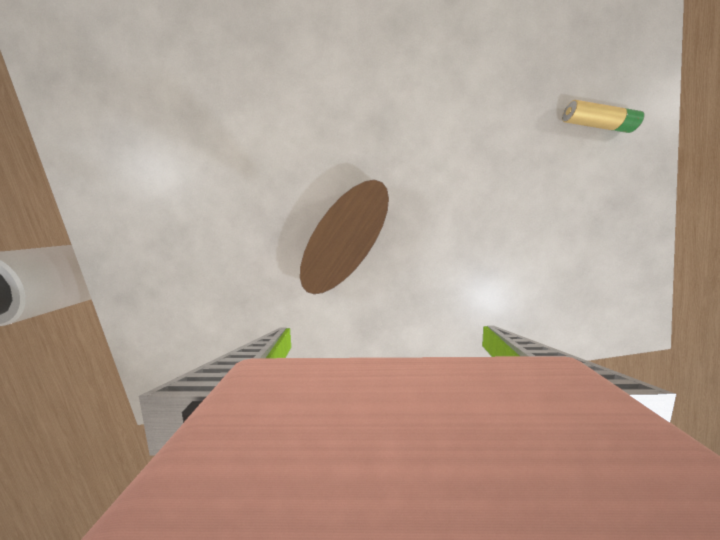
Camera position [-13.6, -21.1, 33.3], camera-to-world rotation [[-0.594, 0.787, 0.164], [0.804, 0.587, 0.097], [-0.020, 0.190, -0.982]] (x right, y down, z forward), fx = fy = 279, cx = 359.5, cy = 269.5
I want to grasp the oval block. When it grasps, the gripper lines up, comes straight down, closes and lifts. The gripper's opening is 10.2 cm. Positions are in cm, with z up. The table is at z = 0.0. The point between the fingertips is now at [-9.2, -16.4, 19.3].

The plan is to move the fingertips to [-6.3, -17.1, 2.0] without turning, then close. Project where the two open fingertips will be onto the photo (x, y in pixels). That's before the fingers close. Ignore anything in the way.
[311, 289] and [398, 288]

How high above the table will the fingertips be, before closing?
2.0 cm

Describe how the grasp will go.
A finger hits the oval block on the way in.

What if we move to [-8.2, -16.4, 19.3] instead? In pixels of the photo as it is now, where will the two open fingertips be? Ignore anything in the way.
[280, 351] and [469, 350]

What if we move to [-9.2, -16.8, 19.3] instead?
[284, 332] and [475, 331]

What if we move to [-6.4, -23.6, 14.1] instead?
[205, 278] and [347, 276]

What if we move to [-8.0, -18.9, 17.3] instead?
[254, 314] and [422, 312]

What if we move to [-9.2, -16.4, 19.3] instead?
[290, 337] and [481, 335]

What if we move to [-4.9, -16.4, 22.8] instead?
[217, 443] and [448, 443]

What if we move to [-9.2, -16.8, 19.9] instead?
[282, 337] and [480, 335]

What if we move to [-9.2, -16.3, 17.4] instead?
[300, 324] and [470, 323]
